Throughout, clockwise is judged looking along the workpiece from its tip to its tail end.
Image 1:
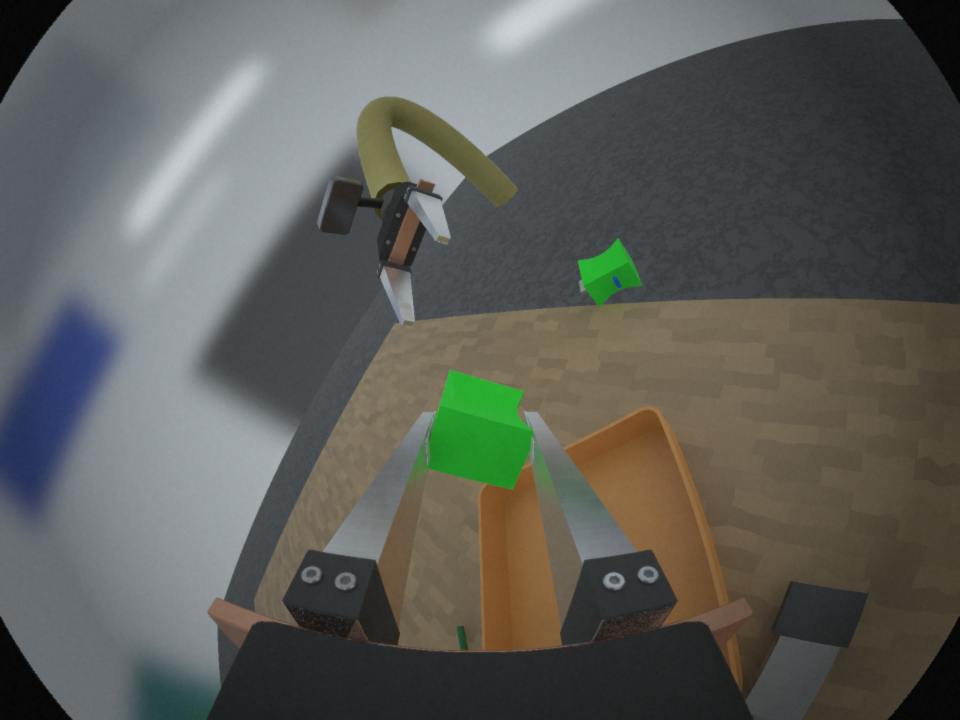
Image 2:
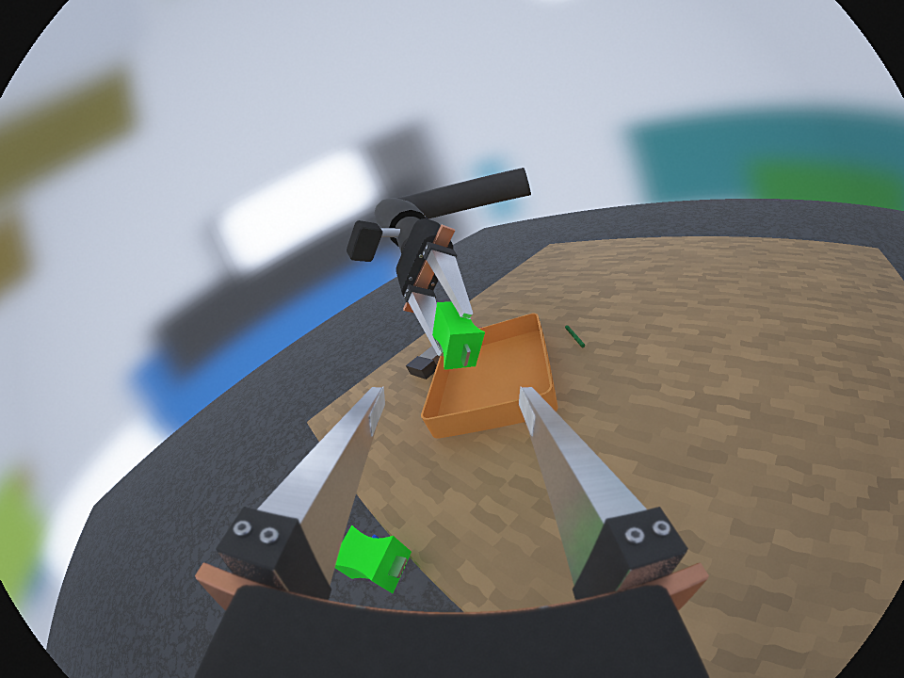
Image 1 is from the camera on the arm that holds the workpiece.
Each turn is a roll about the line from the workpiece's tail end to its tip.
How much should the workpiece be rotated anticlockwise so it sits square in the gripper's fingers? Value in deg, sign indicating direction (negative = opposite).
-17

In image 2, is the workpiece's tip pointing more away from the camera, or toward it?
toward
